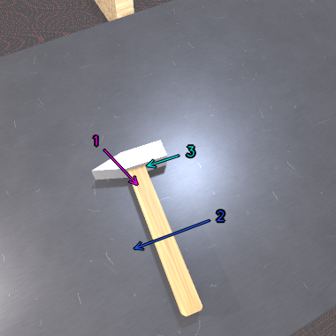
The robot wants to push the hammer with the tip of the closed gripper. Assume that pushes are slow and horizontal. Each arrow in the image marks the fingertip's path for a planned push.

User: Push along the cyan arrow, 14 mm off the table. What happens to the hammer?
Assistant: It slides along with almost no turn.
